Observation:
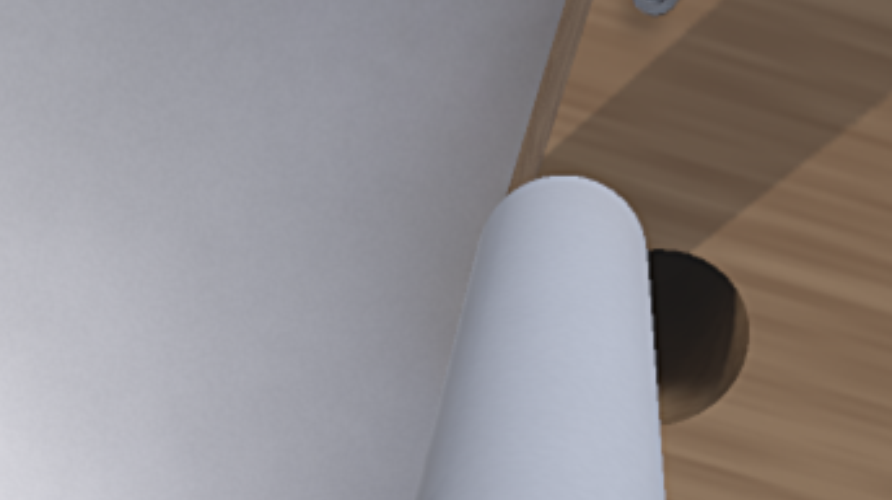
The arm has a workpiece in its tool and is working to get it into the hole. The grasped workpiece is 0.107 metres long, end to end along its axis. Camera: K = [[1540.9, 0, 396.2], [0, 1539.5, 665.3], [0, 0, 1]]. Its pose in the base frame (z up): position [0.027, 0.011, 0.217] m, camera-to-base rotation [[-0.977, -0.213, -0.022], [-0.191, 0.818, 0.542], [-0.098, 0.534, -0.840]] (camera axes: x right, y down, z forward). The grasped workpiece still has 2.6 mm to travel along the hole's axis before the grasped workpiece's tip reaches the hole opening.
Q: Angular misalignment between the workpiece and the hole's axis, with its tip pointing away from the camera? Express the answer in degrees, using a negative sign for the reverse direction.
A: 1
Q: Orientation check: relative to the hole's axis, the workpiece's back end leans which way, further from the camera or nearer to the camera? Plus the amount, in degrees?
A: 1 deg nearer
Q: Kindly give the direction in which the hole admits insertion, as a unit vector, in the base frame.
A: [0.00, 0.00, -1.00]
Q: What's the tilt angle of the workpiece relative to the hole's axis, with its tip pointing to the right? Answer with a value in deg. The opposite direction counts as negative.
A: 1
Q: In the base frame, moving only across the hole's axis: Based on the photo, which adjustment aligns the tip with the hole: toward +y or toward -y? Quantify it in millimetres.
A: 7.2 mm +y
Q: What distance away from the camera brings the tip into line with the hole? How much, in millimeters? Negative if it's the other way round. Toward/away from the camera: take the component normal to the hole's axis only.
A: 10.7
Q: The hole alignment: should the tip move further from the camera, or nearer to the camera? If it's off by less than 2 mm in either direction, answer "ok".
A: Further
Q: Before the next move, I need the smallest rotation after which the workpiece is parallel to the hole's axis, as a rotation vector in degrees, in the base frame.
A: [-1, -1, 0]
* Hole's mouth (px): (655,340)
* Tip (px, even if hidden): (561,258)
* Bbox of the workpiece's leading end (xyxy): [486, 182, 637, 331]
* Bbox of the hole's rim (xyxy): [562, 249, 749, 425]
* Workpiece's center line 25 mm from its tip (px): (554,340)
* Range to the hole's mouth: 17.2 cm
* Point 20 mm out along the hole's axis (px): (664,414)
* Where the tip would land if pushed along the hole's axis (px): (561,251)
